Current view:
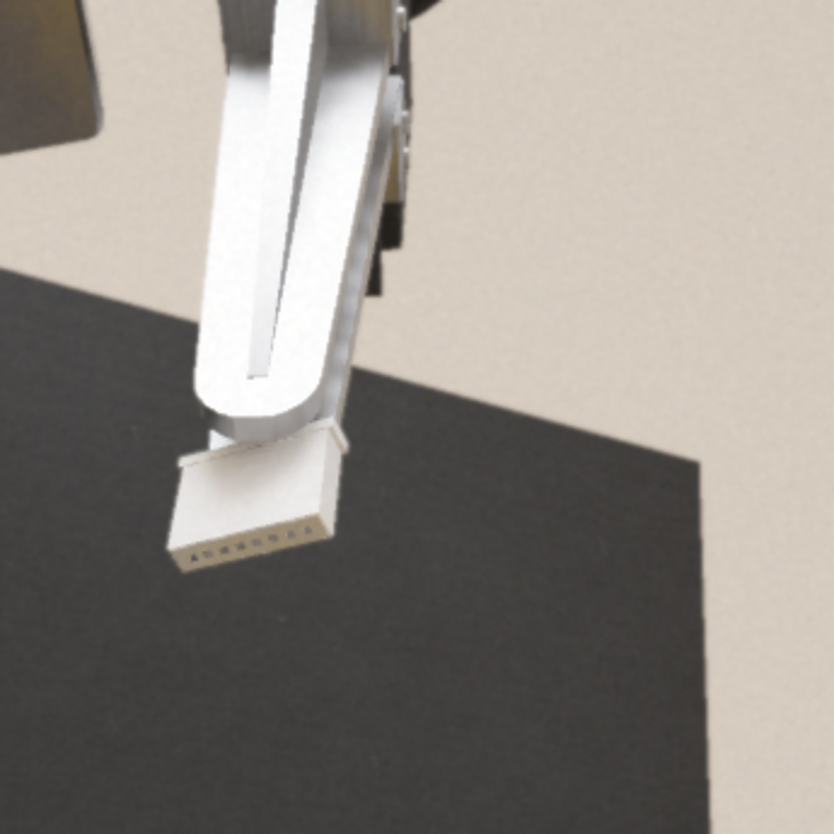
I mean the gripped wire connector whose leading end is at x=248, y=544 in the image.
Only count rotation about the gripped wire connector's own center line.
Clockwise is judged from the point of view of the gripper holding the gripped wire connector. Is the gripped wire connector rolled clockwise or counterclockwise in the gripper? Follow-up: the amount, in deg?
18° clockwise
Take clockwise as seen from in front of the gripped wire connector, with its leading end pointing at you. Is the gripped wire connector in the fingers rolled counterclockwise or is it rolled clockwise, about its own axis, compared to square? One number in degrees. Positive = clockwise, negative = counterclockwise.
-18
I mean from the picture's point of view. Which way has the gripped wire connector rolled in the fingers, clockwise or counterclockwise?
Counterclockwise
